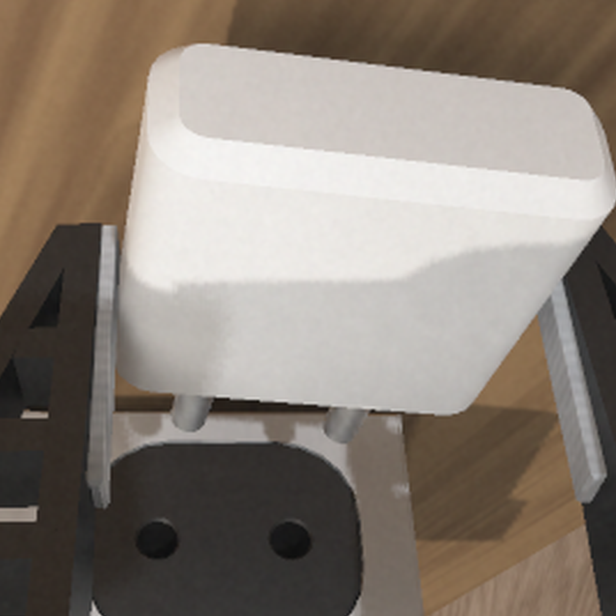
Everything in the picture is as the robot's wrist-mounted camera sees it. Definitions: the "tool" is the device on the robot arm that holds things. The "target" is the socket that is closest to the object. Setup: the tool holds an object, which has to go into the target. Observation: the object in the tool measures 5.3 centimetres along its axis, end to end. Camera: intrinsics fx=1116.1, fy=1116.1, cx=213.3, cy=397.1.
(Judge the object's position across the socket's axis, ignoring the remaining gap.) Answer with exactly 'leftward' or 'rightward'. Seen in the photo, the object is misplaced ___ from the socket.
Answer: rightward
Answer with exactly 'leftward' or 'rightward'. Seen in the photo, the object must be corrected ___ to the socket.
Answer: leftward
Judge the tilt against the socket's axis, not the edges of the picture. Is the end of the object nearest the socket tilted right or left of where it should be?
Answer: left
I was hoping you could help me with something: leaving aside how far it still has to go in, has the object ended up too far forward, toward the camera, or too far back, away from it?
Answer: back
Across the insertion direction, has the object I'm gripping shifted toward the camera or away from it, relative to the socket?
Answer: It has shifted away from the camera.
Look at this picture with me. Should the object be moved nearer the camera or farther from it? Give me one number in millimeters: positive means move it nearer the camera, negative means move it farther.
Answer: +4.1 mm
